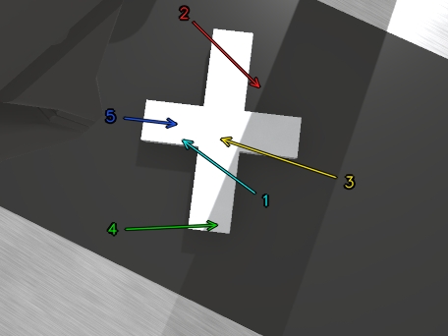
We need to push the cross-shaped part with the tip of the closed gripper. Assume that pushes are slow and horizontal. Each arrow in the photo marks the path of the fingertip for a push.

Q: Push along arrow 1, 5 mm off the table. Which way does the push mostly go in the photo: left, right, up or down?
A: left

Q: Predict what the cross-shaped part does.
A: It slides, and turns clockwise by about 40° (seen from above).
